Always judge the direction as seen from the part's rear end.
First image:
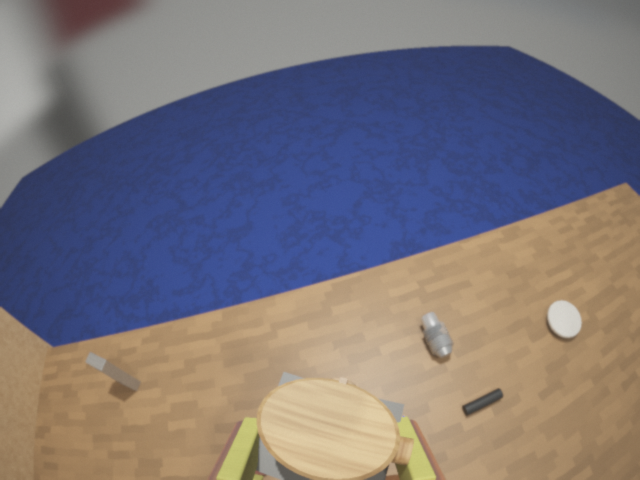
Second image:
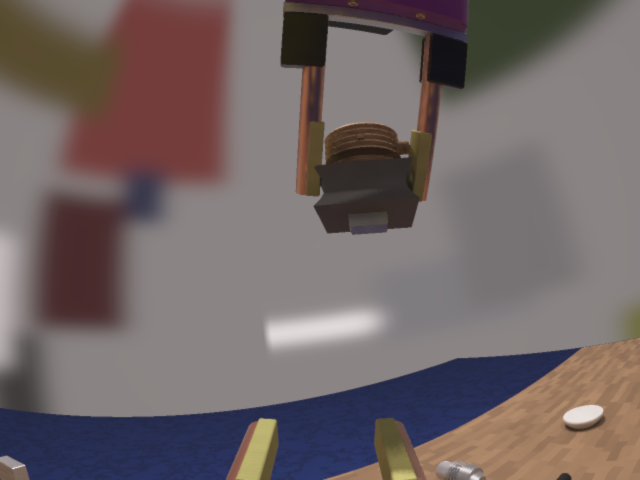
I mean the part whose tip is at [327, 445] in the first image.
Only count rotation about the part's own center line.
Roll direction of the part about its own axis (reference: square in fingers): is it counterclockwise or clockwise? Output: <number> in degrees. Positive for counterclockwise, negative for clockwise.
-17.5

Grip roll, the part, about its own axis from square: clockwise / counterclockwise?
Clockwise
